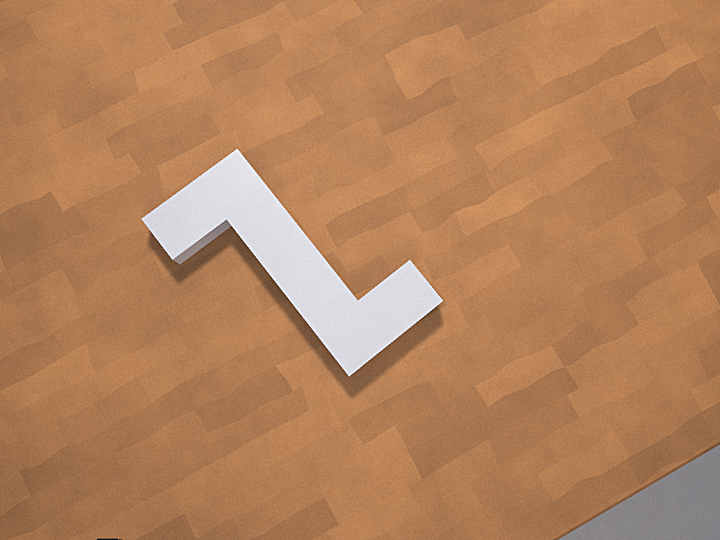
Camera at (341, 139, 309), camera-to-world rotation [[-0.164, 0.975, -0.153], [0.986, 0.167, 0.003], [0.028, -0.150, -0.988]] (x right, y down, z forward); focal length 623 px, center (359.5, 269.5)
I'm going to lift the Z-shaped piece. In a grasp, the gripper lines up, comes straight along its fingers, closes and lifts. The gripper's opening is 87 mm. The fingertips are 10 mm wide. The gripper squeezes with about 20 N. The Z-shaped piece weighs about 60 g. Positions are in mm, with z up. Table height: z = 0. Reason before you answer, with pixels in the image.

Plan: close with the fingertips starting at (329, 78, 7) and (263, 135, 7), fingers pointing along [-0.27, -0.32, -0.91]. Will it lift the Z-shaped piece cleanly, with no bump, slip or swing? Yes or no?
Open fingertips: (221, 320) and (358, 206)
Their height above the table: 7 mm
Way in: clear.
The fingers overlap it by 11 mm from their tips.
Width at the pads: 25 mm
Once gripped, the pads press on it head-on.
Weight: about 60 g
Center of mass: (292, 262)
The pads can hold that.
Answer: Yes
